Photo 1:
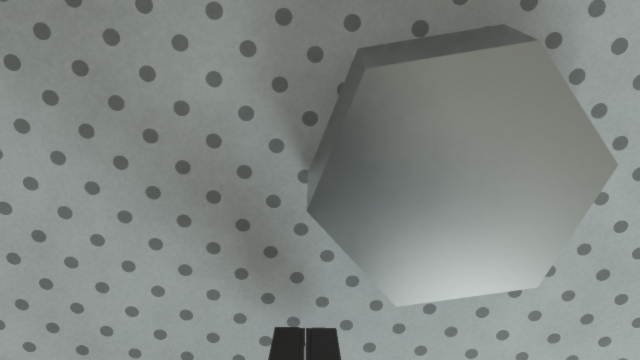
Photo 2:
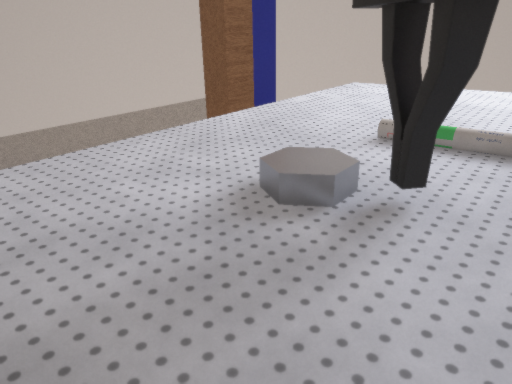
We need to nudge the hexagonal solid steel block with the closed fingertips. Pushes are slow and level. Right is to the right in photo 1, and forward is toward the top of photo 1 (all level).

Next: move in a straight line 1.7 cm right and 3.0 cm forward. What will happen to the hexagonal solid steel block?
It slides along with almost no turn.

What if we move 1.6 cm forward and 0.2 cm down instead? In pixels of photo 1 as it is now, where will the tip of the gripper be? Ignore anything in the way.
(304, 285)

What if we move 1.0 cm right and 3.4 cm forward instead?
(352, 216)
